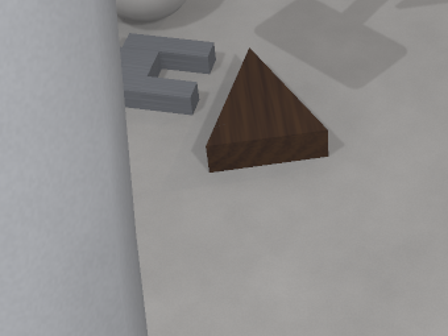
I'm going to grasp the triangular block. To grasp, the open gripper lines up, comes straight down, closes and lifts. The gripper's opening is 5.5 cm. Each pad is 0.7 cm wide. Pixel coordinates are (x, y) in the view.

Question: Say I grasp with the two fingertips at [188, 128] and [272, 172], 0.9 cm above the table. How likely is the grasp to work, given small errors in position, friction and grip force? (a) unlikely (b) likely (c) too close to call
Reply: c
